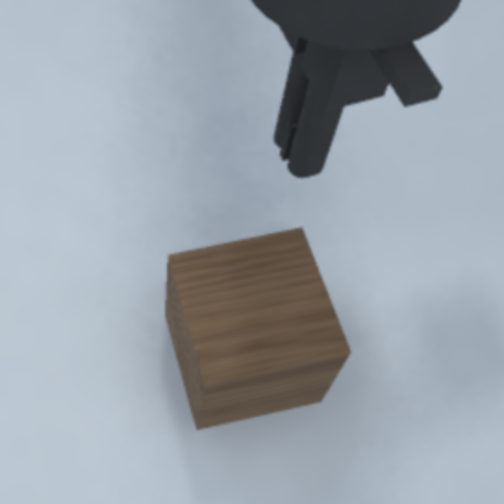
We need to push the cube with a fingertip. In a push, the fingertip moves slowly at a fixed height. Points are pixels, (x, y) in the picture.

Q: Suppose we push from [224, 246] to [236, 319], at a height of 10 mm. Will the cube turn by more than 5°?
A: No.
